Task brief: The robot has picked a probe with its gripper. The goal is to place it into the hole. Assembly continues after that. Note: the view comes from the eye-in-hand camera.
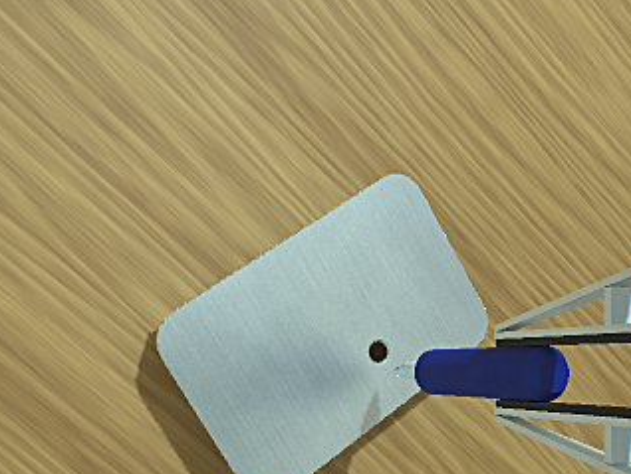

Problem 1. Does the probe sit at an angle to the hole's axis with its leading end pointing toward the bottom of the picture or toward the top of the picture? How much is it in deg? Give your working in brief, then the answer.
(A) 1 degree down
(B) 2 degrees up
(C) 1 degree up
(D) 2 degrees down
Leading end at [392, 371]
50 mm back along its center line: [518, 373]
If it were straight, that would be at [517, 367]
The difference has a component of 6.0 px toward the bottom of the picture
At about 4.44 px/mm, that's 6.0 / 4.44 = 1.4 mm
Its back end leans asin(1.4 / 50) = 2° that way, so its leading end points toward the top of the picture
Final answer: B
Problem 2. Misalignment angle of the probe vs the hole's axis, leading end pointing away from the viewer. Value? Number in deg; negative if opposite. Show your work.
If it were straight, the probe would be seen about 33° from end-on
It's seen about 33° from end-on
Its back end leans 33 - 33 = 0°
Final answer: 0
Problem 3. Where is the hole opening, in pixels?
[379, 351]
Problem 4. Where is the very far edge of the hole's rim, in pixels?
[388, 351]
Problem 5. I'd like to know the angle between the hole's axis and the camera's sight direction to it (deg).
32
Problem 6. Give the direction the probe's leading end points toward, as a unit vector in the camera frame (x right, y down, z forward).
[-0.31, 0.00, 0.95]
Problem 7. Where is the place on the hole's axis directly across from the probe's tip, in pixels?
[391, 350]
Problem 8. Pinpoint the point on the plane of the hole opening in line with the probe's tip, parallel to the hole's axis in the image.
[380, 371]
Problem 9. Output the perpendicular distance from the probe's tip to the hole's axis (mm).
6.1
